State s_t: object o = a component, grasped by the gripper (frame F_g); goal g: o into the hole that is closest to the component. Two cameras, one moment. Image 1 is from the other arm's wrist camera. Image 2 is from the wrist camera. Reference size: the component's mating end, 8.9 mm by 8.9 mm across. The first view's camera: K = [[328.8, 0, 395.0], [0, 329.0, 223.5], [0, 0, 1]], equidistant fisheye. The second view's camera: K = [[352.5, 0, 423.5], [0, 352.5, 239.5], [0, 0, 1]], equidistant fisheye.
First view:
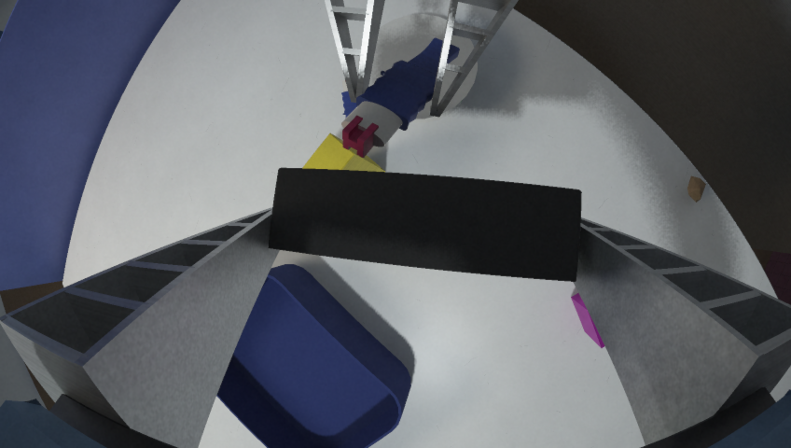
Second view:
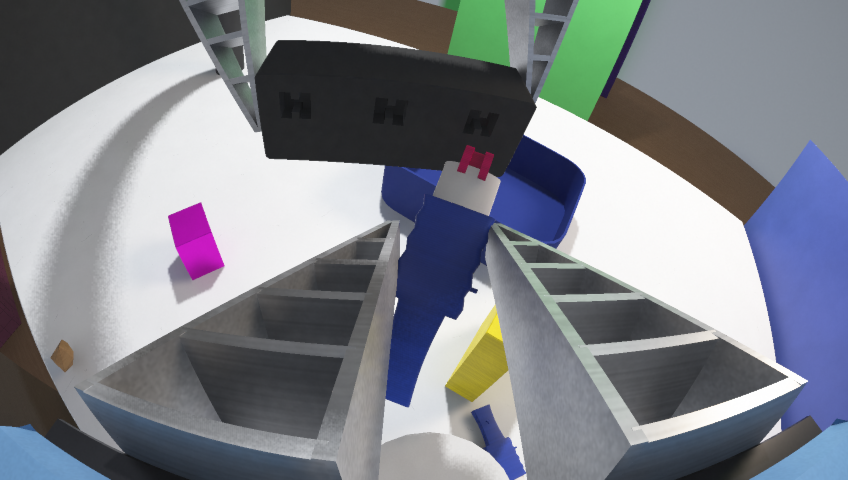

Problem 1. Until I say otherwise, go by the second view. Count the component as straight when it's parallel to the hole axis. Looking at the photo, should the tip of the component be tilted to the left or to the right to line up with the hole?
To the left.

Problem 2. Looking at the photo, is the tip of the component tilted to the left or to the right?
To the right.

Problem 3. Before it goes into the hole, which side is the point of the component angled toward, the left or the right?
It's angled toward the right.

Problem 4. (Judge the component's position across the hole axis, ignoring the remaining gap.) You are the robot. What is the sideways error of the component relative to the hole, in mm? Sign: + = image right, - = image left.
-3.3 mm

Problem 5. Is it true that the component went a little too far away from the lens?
Yes

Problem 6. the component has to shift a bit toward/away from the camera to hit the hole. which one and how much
toward, 2.2 mm

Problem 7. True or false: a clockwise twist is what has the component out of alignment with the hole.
False

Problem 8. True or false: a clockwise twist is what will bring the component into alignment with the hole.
True

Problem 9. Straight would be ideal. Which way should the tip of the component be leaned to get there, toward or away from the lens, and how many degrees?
Away from the lens, 15°

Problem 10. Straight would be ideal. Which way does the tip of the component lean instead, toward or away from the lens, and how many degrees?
Toward the lens, 15°

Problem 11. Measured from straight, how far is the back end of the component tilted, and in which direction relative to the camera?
15°, away from the camera
